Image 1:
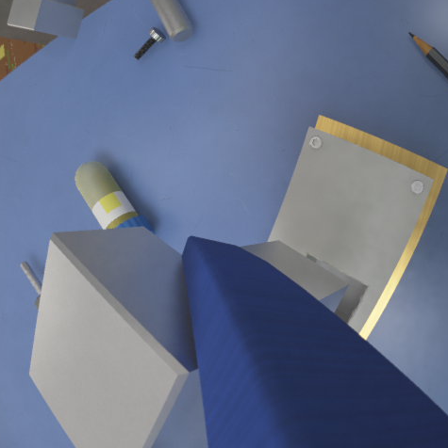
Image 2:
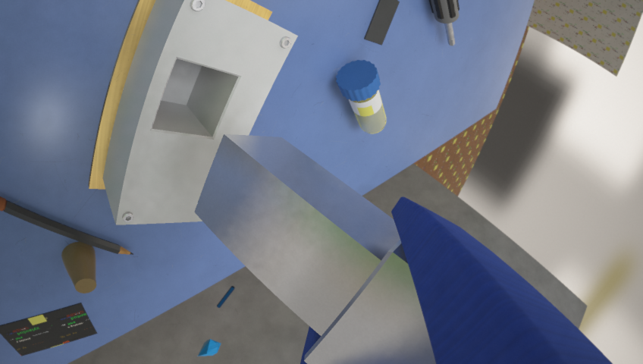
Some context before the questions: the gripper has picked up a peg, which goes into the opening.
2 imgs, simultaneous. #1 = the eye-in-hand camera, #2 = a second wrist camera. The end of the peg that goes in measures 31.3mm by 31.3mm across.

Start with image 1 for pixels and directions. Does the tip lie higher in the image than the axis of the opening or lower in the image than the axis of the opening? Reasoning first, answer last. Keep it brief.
Tip at x=296, y=298, opening at x=322, y=300
Gap along the axis ≈ 36.9 mm
Pushed straight in, it lands at x=320, y=273
Its miss has a component of 26.2 px up in the image
Scale that way ≈ 2.14 px/mm
Offset = 26.2 / 2.14 = 12.2 mm
So: higher

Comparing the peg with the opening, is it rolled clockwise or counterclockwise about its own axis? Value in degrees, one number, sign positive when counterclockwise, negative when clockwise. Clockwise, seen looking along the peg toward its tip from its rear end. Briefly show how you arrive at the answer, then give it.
Across its tip, its midline runs from x=267, y=277 to x=327, y=319
Matched to the opening, that would run from x=267, y=277 to x=327, y=319
So it's rolled about 0°
So: 0

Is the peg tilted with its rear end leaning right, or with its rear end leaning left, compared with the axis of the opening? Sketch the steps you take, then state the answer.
Tip at x=296, y=298
50 mm back along its center line: x=208, y=334
If it were straight, that would be at x=236, y=354
The difference has a component of 33.1 px left
At about 3.49 px/mm, that's 33.1 / 3.49 = 9.5 mm
Its rear end leans asin(9.5 / 50) = 11° that way, so its tip points right
So: left

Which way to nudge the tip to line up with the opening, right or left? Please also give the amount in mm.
right, 2.8 mm

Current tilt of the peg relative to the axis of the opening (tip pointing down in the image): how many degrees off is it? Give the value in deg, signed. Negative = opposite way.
3

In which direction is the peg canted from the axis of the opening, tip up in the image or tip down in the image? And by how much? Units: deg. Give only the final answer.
down, 3 degrees
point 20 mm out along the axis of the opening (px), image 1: x=310, y=315
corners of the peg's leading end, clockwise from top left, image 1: x=281, y=244, x=346, y=284, x=309, y=351, x=252, y=308
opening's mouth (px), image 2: x=196, y=101
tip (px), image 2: x=237, y=170
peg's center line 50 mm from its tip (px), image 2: x=340, y=258
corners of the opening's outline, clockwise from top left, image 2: x=177, y=59, x=239, y=77, x=213, y=137, x=152, y=129
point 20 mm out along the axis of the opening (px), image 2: x=214, y=122
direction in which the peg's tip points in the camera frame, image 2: [-0.75, -0.56, 0.35]
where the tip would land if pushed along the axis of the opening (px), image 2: x=200, y=125

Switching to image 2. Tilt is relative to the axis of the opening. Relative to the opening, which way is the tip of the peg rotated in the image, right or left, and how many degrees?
Left, 6 degrees

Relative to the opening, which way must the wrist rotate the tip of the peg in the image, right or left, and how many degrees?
Right, 6 degrees
